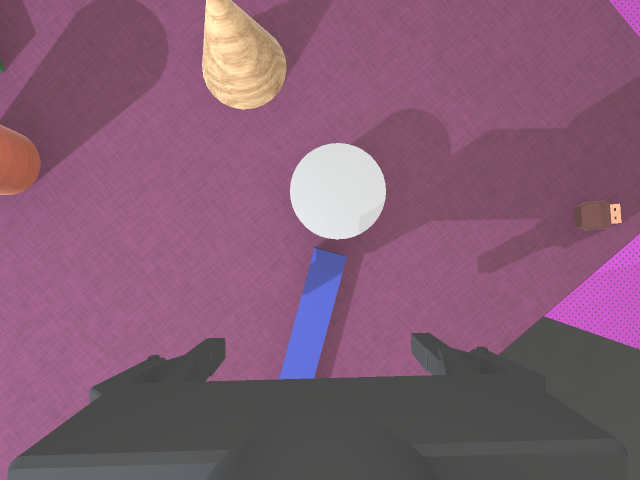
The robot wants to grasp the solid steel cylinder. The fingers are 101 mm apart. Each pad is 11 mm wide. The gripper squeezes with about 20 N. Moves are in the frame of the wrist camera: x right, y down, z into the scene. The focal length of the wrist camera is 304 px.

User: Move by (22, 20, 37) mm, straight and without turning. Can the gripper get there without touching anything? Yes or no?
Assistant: Yes

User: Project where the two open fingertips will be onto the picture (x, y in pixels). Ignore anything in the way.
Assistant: (275, 357) and (427, 353)
